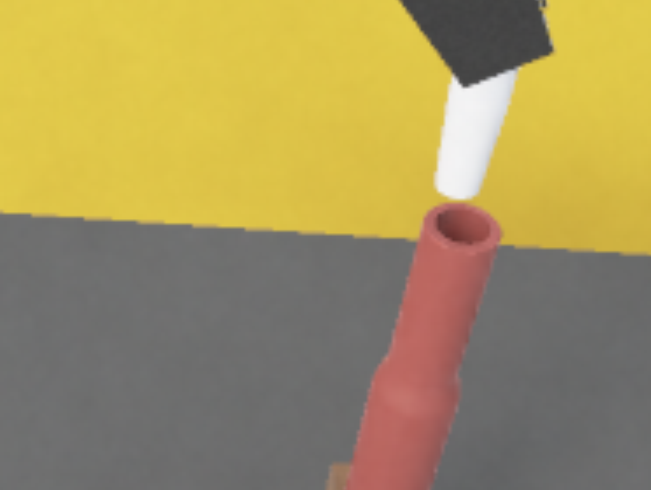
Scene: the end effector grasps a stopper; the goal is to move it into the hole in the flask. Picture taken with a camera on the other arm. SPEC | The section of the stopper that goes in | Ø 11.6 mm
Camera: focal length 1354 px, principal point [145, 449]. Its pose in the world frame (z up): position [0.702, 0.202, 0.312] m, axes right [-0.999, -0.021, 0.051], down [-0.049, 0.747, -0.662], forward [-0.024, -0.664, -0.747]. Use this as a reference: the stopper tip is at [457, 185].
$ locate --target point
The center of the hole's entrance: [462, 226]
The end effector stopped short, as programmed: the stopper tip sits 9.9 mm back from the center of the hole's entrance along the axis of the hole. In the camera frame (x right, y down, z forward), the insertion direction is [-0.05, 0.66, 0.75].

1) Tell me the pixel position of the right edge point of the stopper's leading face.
[479, 190]
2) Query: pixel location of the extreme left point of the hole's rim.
[435, 219]
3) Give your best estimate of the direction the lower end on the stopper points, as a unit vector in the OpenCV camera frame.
[-0.04, 0.69, 0.72]
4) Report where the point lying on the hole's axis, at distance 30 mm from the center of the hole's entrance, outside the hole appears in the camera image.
[497, 104]
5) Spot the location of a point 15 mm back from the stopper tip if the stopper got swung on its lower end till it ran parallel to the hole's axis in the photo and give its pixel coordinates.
[474, 124]
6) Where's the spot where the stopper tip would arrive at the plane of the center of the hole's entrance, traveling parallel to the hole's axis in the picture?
[446, 223]
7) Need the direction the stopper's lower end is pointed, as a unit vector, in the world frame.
[-0.01, 0.03, -1.00]
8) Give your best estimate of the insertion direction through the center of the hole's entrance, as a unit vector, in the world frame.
[0.00, 0.00, -1.00]
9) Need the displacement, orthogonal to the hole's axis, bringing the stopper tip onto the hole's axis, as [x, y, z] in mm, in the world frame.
[-3.4, 0.5, 0.0]
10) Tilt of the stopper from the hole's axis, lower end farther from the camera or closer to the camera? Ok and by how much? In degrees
1.6° closer
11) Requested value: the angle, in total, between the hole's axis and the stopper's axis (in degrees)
2.1
